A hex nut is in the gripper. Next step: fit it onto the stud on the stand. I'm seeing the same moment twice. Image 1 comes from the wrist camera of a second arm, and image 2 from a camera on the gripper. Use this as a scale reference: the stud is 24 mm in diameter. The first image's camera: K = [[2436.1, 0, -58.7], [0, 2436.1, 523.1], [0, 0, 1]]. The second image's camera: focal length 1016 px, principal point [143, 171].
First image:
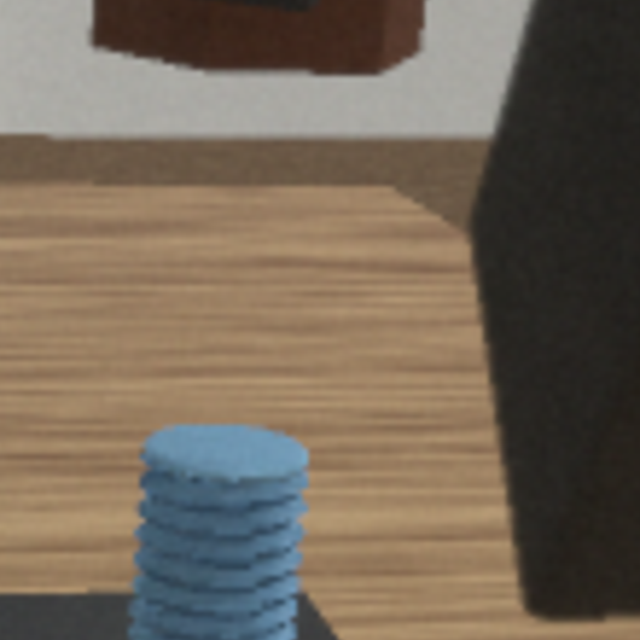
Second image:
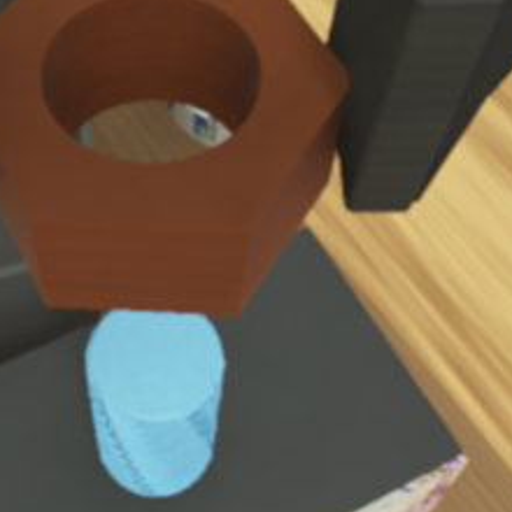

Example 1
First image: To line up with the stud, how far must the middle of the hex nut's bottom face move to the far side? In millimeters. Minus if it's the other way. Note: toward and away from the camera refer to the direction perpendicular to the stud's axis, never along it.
0
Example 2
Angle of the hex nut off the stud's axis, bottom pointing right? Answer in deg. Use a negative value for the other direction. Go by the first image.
0
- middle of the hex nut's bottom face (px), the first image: [256, 51]
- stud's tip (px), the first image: [226, 446]
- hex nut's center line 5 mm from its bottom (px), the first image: [259, 12]
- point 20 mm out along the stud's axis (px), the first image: [237, 305]
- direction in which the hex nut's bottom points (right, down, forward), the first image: [-0.04, 0.94, 0.33]
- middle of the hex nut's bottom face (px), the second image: [152, 175]
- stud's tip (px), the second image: [154, 354]
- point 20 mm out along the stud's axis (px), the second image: [154, 301]
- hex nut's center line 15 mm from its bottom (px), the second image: [151, 102]
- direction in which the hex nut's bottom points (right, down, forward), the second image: [0.01, 0.56, 0.83]
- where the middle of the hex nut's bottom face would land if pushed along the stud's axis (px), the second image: [154, 354]
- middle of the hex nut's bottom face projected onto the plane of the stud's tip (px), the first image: [226, 446]
